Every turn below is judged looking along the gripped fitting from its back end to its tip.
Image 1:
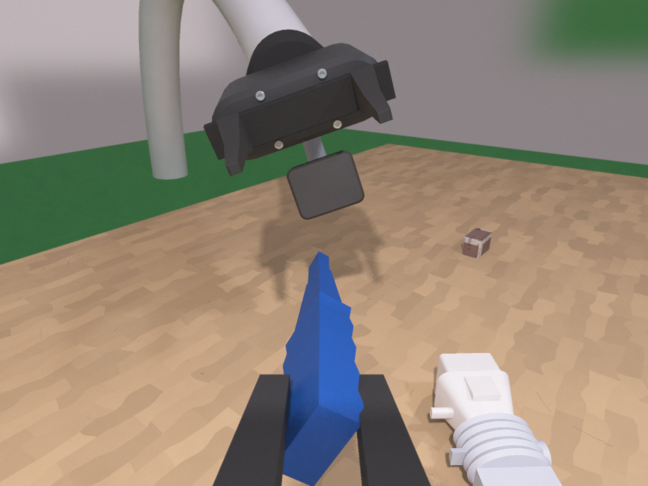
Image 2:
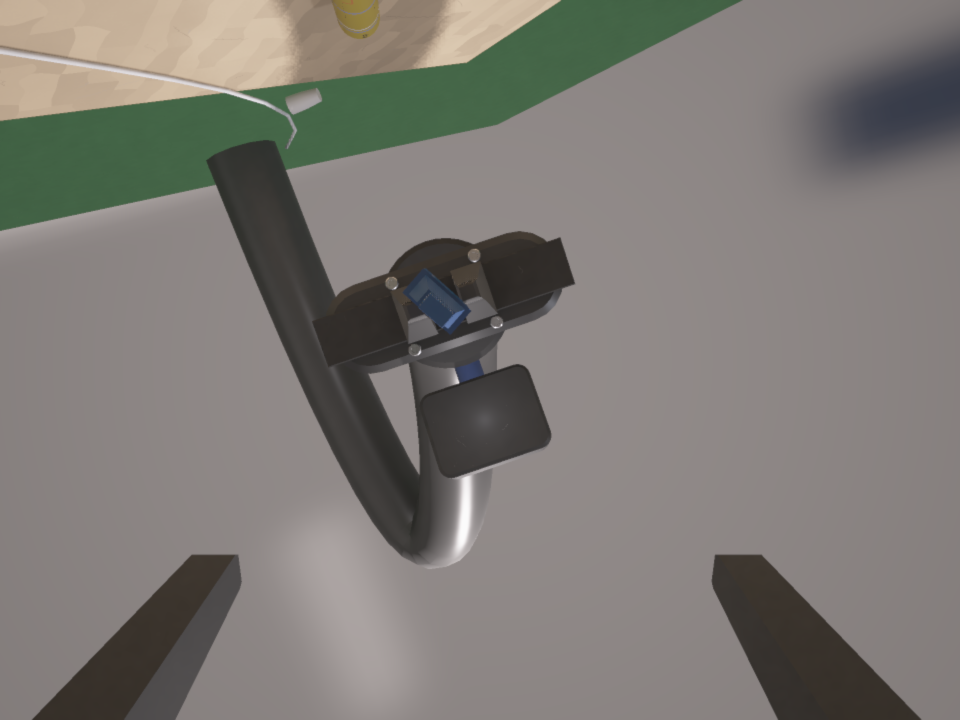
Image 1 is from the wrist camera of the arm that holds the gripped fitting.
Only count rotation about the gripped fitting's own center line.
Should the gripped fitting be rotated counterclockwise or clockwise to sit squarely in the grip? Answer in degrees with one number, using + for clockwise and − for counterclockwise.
-30
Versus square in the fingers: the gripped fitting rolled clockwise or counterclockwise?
Clockwise
